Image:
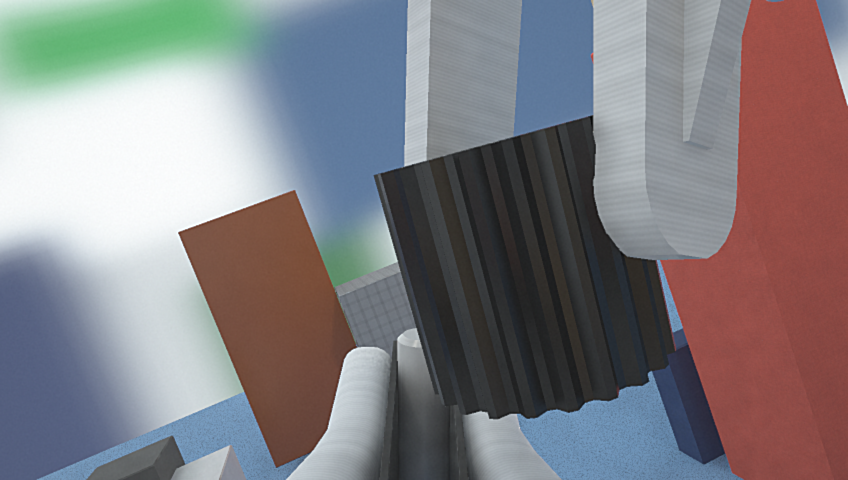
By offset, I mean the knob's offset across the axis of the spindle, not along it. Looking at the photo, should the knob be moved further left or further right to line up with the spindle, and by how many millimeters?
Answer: Further left, 13.8 mm
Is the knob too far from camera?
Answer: No
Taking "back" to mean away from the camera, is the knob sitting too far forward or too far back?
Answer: too far forward
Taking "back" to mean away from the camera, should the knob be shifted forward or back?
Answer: back
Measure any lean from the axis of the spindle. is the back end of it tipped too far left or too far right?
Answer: left
